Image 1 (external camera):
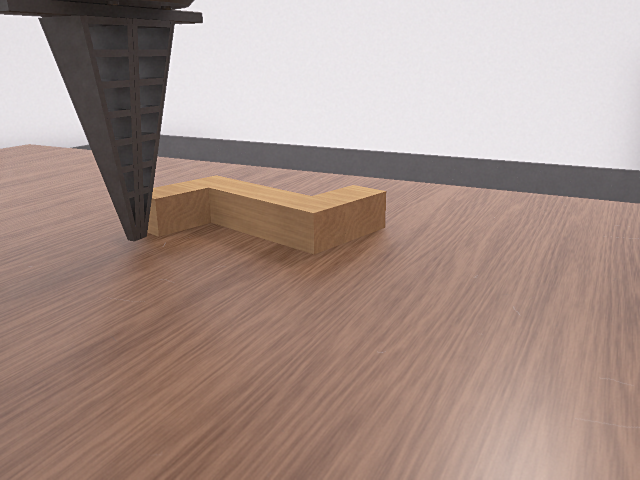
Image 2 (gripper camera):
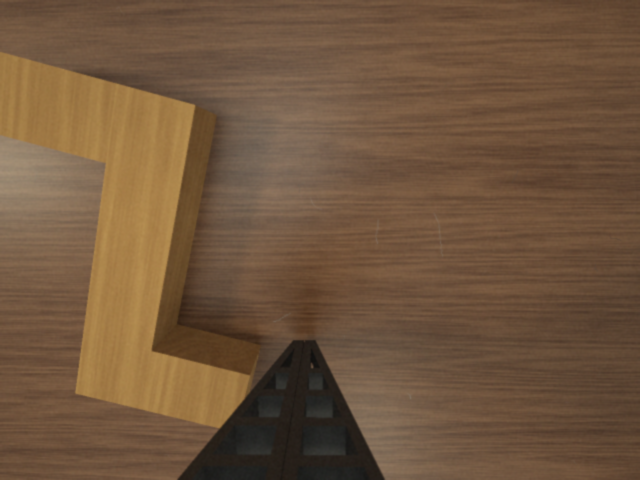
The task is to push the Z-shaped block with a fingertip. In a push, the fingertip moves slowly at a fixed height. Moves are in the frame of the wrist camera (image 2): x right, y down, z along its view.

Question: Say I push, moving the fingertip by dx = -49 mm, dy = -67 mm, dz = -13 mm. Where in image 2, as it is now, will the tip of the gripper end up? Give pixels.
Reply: [171, 176]

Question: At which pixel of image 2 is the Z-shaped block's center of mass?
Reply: [146, 254]

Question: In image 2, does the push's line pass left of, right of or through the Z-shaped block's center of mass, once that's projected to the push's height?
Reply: Right of it

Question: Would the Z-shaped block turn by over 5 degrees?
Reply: Yes
